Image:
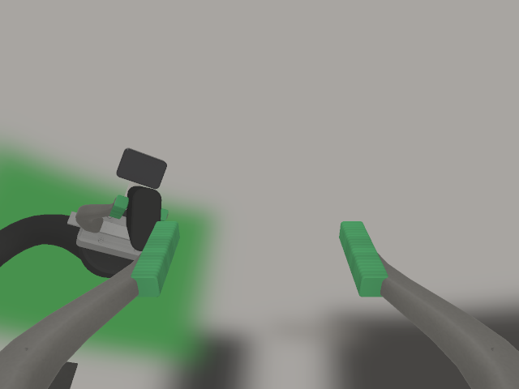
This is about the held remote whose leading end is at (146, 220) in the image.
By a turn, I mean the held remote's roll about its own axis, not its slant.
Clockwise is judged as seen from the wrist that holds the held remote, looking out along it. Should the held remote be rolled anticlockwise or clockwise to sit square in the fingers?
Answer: Anticlockwise

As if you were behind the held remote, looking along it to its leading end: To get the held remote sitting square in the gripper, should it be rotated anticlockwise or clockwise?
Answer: Anticlockwise

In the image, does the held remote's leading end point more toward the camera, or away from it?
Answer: Toward
